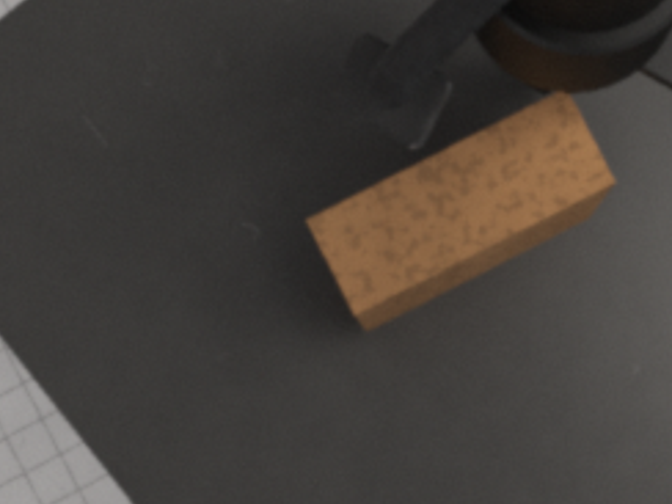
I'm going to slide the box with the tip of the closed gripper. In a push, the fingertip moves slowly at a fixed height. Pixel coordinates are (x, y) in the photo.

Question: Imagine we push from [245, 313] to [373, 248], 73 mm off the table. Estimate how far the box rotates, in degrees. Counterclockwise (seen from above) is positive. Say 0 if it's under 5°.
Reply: 0
